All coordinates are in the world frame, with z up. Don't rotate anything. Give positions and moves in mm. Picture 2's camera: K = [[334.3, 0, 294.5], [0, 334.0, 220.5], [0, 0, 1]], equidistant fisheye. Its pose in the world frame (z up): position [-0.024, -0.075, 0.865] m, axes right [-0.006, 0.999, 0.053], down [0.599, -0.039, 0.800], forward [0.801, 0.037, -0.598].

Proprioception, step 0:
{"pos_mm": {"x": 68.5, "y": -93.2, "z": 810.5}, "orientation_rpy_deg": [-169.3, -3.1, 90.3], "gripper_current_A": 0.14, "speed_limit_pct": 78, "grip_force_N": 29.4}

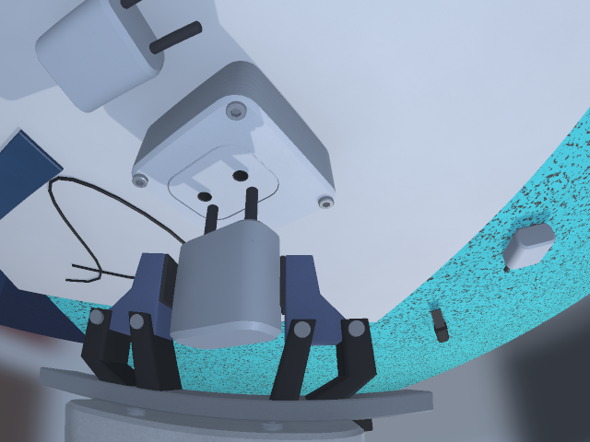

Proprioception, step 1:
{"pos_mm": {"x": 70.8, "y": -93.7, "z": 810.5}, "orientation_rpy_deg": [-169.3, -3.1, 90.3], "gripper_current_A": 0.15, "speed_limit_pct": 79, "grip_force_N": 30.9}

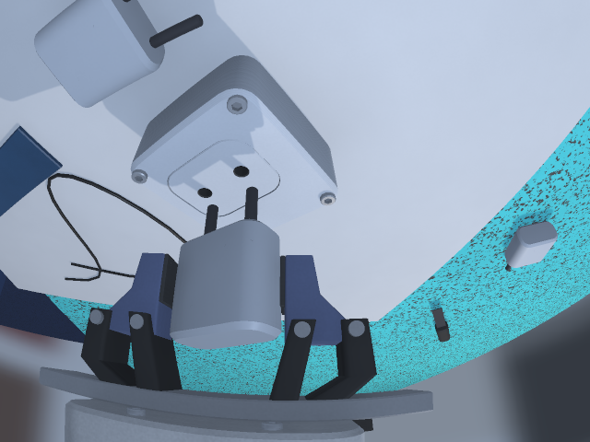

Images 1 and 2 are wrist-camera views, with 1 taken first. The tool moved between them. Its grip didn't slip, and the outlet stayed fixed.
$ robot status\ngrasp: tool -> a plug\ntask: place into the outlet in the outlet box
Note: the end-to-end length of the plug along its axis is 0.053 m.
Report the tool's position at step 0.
{"x": 68.5, "y": -93.2, "z": 810.5}
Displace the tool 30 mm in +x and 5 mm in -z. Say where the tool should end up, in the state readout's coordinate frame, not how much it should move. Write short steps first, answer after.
Now at {"x": 70.8, "y": -93.7, "z": 810.5}
Move by {"x": 30.0, "y": 0.0, "z": -5.0}
x: 70.8 + 30.0 = 100.8
y: -93.7 + 0.0 = -93.7
z: 810.5 - 5.0 = 805.5
Answer: {"x": 100.8, "y": -93.7, "z": 805.5}
